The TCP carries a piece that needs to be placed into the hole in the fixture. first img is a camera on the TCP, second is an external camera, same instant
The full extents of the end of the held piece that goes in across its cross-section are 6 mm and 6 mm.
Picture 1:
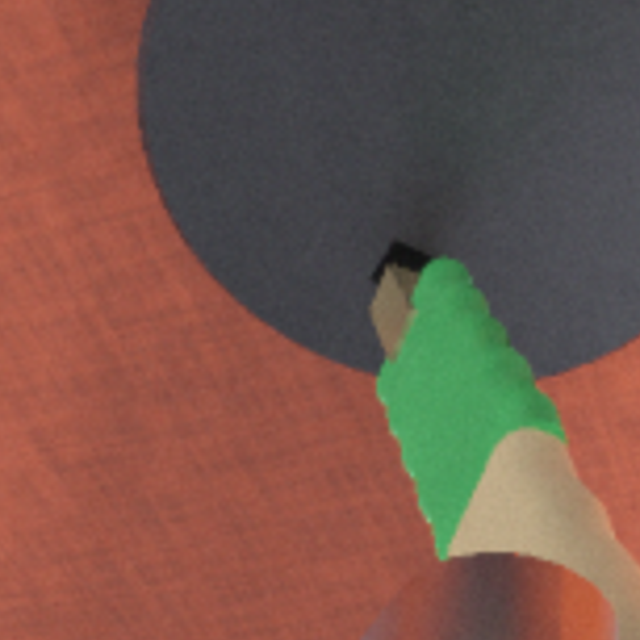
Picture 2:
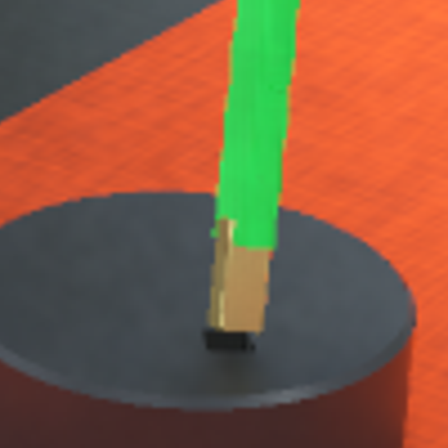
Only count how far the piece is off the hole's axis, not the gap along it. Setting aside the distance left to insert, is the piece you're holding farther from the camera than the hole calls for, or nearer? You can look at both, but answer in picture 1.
Farther

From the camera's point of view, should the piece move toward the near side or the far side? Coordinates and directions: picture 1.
Toward the near side.

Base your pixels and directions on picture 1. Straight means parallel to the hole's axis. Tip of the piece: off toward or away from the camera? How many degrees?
Away, 18°

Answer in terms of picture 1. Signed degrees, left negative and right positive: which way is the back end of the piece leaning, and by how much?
+13°
